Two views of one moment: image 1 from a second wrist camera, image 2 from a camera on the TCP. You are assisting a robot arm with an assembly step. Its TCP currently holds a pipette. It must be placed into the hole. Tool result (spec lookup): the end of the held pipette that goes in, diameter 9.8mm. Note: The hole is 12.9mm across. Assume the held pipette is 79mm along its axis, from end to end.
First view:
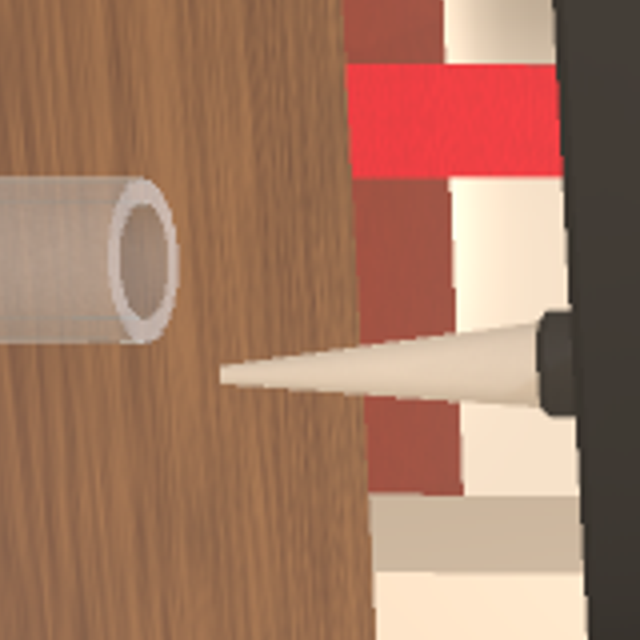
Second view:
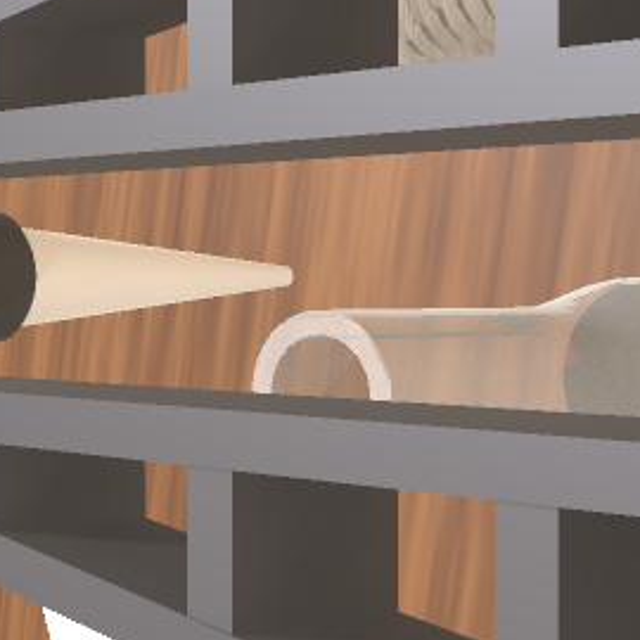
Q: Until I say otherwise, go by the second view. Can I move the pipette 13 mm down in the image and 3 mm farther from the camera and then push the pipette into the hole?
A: No. Swing the pipette's tail end 6 degrees closer to the camera, pivoting on its leading end. Then make that move, and slide it straight in.
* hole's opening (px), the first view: (144, 261)
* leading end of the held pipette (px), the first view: (221, 374)
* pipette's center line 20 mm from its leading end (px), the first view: (403, 369)
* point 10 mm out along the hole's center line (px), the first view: (234, 261)
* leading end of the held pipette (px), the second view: (286, 276)
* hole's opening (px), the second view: (319, 395)
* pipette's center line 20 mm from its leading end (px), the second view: (131, 276)
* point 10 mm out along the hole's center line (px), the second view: (254, 398)
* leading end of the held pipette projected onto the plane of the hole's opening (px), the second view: (335, 276)
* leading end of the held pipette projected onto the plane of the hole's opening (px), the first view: (154, 374)
